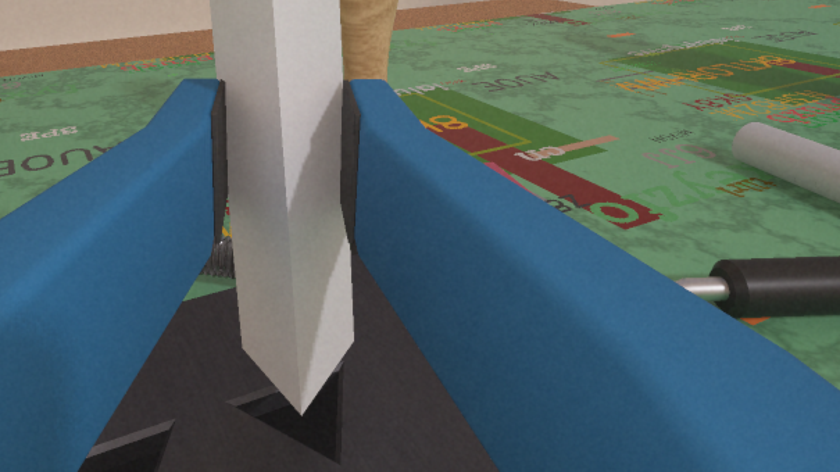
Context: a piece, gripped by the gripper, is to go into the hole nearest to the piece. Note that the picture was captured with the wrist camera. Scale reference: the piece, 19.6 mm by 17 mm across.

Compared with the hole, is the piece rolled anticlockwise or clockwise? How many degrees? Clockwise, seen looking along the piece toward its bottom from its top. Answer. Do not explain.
clockwise, 23 deg

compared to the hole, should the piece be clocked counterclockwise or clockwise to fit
counterclockwise

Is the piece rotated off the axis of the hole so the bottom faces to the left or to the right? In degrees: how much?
right, 2 deg

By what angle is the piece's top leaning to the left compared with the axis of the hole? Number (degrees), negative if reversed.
2

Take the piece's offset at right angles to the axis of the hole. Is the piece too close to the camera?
No.

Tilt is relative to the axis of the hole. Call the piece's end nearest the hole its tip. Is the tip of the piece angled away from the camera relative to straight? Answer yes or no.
no
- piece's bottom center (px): (299, 367)
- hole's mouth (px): (302, 405)
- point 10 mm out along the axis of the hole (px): (301, 356)
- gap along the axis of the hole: 6.9 mm
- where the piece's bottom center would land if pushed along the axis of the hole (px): (300, 401)
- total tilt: 3 deg
